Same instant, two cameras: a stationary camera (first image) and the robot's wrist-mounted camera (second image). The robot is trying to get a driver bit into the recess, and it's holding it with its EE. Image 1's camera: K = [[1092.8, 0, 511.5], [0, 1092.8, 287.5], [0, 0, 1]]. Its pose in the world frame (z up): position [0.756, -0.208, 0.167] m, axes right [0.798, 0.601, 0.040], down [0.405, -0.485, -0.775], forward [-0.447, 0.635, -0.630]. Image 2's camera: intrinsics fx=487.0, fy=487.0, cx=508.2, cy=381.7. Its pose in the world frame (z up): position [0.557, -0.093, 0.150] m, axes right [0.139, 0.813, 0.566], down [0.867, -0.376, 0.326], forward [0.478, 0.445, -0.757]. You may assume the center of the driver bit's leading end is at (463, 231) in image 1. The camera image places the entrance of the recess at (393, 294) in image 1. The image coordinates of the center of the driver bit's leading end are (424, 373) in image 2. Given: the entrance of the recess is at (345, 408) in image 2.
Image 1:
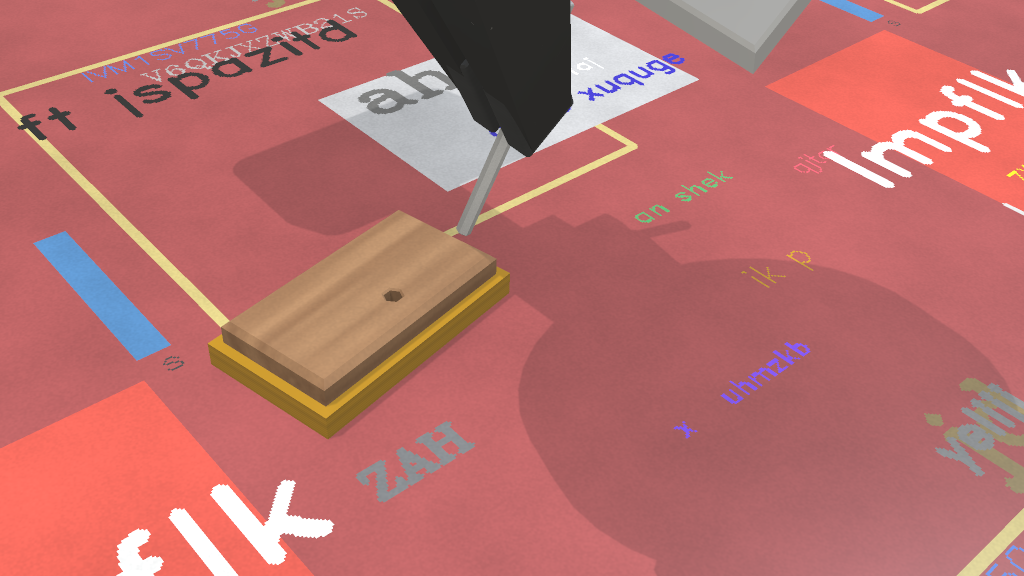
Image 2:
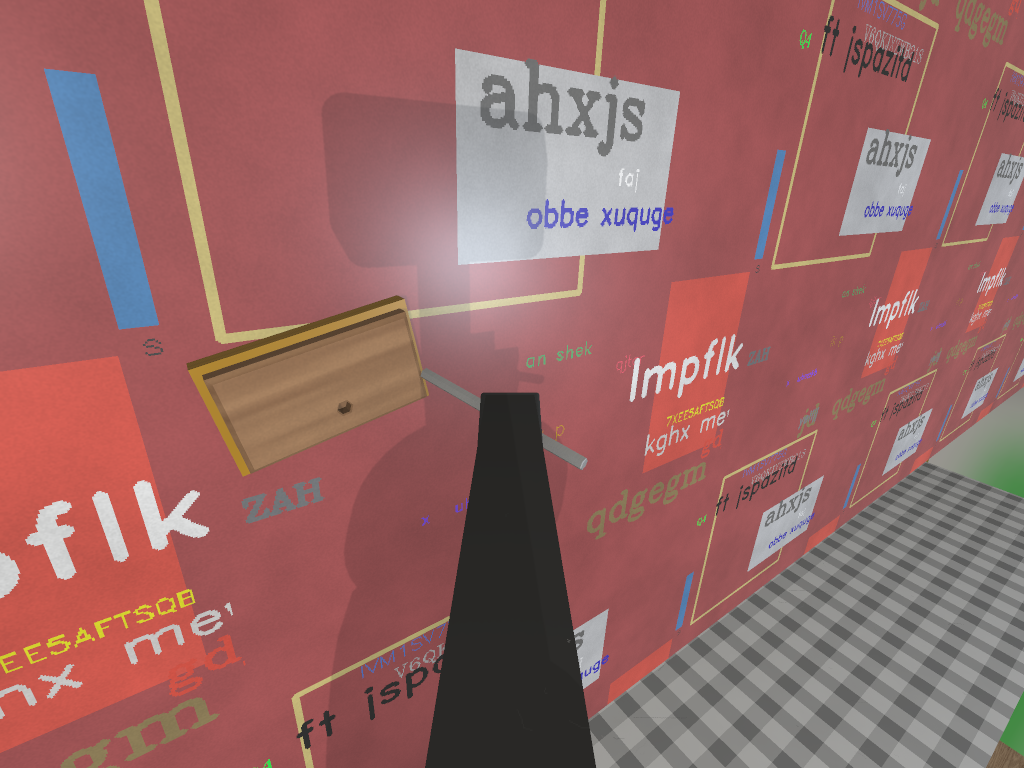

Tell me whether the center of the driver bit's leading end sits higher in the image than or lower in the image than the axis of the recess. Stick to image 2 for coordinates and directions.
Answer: higher
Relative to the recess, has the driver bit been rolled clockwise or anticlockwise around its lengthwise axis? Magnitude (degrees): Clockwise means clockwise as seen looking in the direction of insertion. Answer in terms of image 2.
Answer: anticlockwise, 2°
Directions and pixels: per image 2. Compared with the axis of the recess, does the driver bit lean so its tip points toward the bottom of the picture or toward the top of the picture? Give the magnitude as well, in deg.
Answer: up, 10°
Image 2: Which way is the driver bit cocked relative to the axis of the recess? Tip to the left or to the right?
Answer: left
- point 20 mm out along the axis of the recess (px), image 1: (390, 221)
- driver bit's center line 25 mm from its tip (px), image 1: (502, 144)
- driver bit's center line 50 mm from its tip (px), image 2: (550, 445)
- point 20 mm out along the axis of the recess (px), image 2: (367, 435)
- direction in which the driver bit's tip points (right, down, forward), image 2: [-0.78, -0.40, 0.48]
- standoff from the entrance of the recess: 1.6 mm
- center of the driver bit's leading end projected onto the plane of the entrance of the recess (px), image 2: (422, 371)
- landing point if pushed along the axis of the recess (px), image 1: (462, 237)
